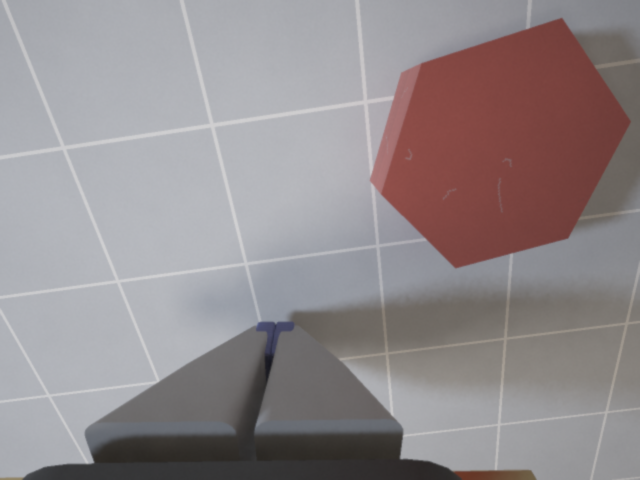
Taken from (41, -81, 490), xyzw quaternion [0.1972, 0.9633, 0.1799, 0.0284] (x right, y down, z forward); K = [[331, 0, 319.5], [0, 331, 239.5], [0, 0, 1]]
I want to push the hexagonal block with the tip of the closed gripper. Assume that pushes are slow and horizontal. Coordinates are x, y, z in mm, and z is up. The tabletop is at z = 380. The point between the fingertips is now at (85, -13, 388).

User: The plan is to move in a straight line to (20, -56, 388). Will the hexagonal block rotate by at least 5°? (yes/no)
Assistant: yes
